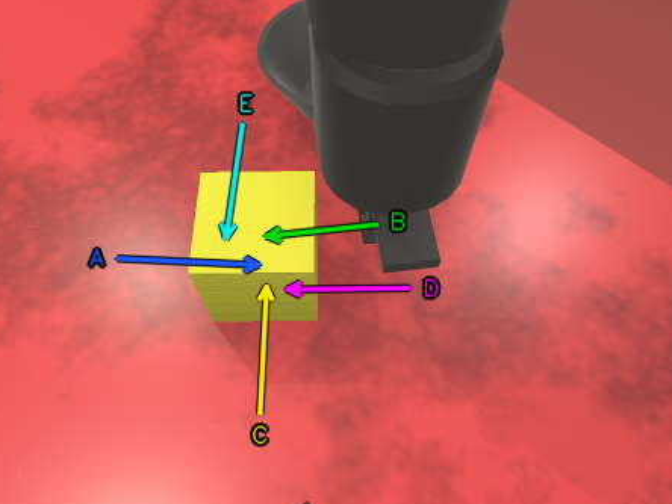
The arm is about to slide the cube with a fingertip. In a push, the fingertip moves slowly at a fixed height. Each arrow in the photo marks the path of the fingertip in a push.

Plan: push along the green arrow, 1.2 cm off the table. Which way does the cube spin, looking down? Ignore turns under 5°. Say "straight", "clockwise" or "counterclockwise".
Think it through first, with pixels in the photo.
The push goes from (376, 224) to (267, 236).
In the photo, it goes mostly left.
The center of mass is at (261, 249). Projected to the push's height, it's at (264, 263).
The push's line passes above the center of mass.
Pushing left, above the center of mass, turns it counterclockwise.
Answer: counterclockwise
